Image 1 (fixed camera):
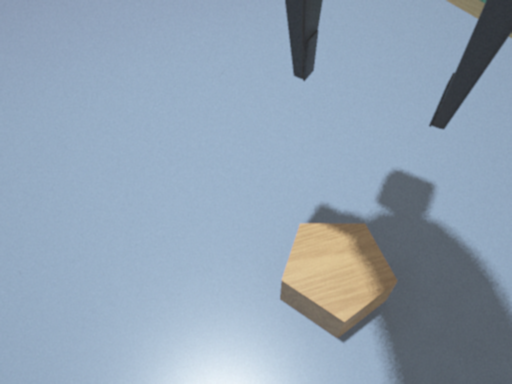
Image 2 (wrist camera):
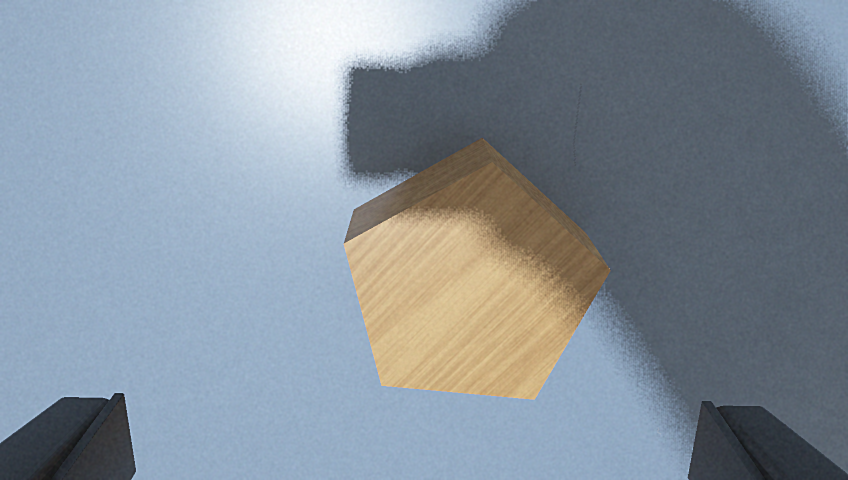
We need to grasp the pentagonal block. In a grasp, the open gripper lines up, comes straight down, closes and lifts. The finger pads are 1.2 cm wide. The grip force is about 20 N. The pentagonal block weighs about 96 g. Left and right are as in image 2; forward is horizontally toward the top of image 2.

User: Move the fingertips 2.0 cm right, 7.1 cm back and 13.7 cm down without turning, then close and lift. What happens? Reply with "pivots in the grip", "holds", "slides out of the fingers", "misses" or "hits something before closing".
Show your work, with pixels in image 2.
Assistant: Open fingertips: (370, 364) and (579, 367)
Their height above the table: 2.1 cm
Way in: clear.
The fingers overlap it by 1.4 cm from their tips.
Width at the pads: 5.5 cm
Once gripped, the pads press on it about 20° from head-on.
Weight: about 96 g
Center of mass: (468, 275), 3.4 cm horizontally from the middle of where it's gripped
The pads can hold that.
Answer: holds
